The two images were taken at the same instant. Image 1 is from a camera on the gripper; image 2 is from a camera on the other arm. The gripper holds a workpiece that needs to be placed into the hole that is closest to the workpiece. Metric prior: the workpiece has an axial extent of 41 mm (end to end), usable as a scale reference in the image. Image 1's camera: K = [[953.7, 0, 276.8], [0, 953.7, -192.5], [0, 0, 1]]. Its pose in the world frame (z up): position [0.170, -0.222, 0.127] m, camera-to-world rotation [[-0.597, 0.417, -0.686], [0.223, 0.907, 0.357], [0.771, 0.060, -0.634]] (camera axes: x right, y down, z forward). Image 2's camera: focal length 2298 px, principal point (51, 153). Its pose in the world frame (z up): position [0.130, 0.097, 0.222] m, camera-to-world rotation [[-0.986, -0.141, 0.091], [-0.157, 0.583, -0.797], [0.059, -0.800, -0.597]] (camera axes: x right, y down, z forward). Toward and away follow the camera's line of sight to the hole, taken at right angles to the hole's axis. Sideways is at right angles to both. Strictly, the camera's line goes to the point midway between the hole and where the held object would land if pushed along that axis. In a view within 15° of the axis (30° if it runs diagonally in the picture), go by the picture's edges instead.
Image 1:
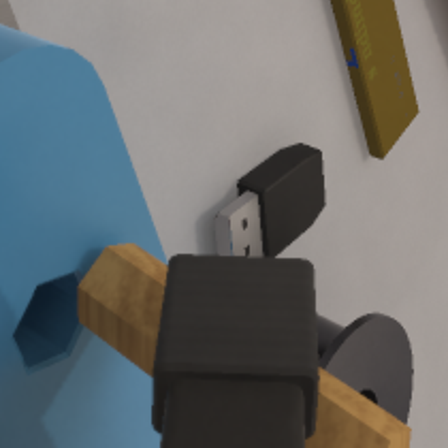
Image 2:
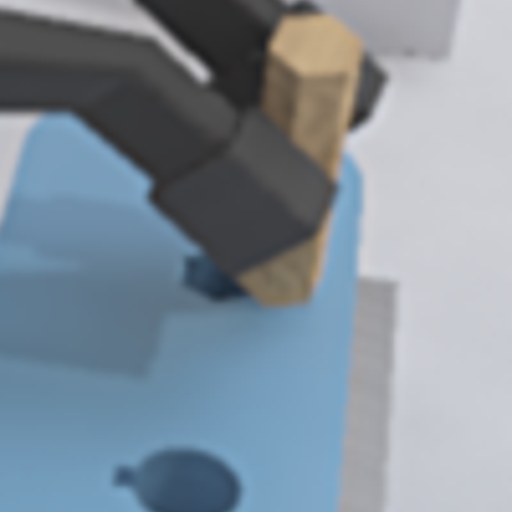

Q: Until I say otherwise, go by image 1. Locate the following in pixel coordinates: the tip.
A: (106, 281)

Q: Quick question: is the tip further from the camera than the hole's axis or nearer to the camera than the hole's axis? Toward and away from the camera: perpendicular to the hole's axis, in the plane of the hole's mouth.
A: Further

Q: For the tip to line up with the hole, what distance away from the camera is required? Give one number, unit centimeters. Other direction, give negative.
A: -0.37

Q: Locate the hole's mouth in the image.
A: (54, 321)

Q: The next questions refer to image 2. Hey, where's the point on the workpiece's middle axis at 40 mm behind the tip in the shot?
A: (315, 50)

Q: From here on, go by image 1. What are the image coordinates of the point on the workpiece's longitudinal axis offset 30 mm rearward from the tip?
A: (299, 419)

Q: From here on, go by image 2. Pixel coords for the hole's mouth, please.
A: (220, 272)

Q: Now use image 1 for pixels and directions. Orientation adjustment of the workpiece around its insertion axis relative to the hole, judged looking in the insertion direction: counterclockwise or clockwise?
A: counterclockwise

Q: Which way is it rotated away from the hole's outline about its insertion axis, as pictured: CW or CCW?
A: CW

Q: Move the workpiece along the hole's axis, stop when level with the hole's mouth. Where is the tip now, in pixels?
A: (100, 278)

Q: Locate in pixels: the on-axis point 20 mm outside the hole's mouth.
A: (169, 395)

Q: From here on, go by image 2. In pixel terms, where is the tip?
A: (280, 277)

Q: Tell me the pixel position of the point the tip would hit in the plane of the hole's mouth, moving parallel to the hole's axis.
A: (279, 284)

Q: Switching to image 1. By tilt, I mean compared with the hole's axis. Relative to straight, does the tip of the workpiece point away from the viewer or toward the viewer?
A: toward

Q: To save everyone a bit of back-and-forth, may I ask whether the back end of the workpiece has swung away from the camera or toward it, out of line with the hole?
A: Away

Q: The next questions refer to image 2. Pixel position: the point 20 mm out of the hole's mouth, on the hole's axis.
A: (237, 146)

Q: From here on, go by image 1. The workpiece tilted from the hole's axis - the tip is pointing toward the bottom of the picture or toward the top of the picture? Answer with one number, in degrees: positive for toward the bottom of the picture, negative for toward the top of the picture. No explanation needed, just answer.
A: -4

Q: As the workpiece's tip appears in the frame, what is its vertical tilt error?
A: Tip tilted up

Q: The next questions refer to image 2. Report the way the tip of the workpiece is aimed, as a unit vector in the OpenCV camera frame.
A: [-0.03, 0.69, 0.73]

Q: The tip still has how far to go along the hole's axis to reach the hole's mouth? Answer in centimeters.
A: 0.11 cm

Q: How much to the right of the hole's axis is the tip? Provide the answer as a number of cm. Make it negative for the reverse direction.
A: 0.76

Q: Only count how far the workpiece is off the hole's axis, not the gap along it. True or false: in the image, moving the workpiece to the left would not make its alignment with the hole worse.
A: True
